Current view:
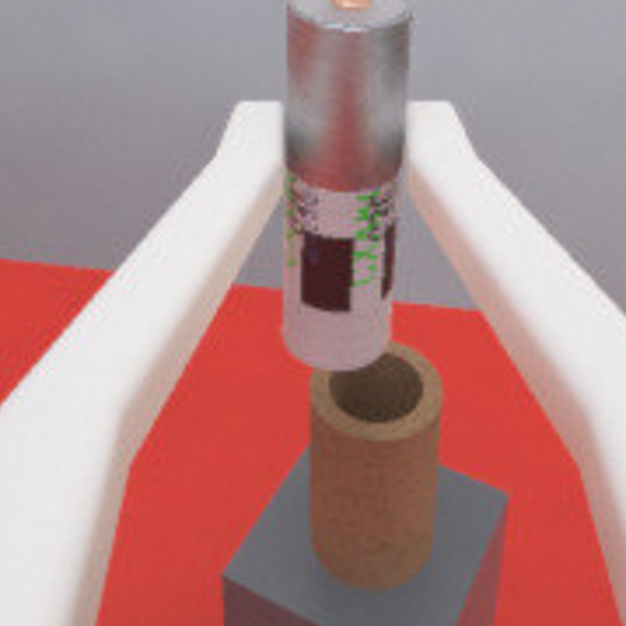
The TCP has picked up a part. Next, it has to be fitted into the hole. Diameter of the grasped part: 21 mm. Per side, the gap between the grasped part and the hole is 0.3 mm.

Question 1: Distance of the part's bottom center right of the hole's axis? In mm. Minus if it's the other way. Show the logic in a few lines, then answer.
Bottom at (335, 334), hole at (375, 385)
Gap along the axis ≈ 30.9 mm
Pushed straight in, it lands at (335, 447)
Its miss has a component of 39.6 px left
Scale that way ≈ 4.58 px/mm
Offset = 39.6 / 4.58 = 8.6 mm
=> -8.6
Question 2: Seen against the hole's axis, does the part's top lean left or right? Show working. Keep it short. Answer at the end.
Bottom at (335, 334)
50 mm back along its center line: (345, 108)
If it were straight, that would be at (336, 113)
The difference has a component of 8.3 px right
At about 5.7 px/mm, that's 8.3 / 5.7 = 1.5 mm
Its top leans asin(1.5 / 50) = 2° that way, so its bottom points left
=> right
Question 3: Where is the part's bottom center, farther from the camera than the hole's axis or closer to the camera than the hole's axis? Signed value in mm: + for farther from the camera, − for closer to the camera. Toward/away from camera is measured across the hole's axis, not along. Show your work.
Bottom at (335, 334), hole at (375, 385)
Gap along the axis ≈ 30.9 mm
Pushed straight in, it lands at (335, 447)
Its miss has a component of 63.2 px closer to the camera
Scale that way ≈ 3.61 px/mm
Offset = 63.2 / 3.61 = 17.5 mm
=> -17.5
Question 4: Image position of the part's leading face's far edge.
(337, 299)
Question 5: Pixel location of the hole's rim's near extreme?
(376, 423)
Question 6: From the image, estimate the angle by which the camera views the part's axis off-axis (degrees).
49°
